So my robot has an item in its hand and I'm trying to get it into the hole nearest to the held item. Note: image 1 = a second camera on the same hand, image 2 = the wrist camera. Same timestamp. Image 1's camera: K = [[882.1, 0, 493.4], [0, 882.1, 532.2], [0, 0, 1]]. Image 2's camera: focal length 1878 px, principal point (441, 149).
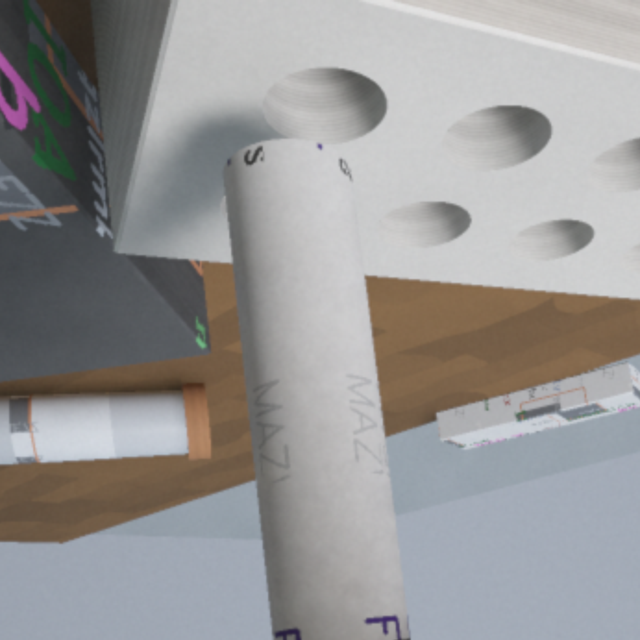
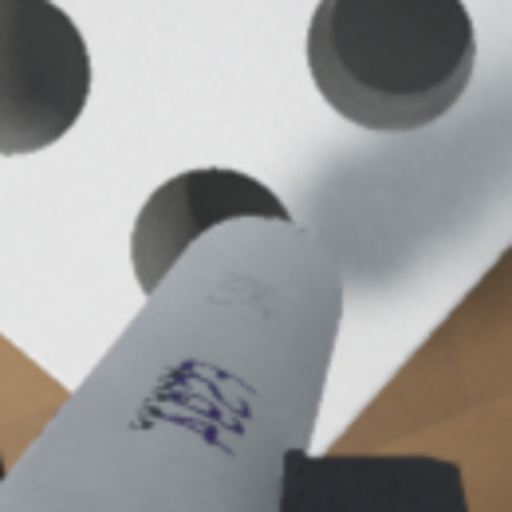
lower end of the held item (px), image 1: (288, 175)
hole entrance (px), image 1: (325, 108)
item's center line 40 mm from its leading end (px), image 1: (332, 549)
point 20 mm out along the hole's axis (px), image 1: (348, 282)
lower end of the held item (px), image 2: (255, 302)
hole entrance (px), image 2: (213, 249)
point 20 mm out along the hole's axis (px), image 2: (177, 299)
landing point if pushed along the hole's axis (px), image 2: (266, 282)
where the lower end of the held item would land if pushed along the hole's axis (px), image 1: (279, 104)
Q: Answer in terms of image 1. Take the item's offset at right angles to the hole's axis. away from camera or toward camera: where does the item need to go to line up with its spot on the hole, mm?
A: away from camera, 1 mm
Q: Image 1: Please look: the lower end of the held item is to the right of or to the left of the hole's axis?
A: left
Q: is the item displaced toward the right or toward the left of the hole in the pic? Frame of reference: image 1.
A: toward the left
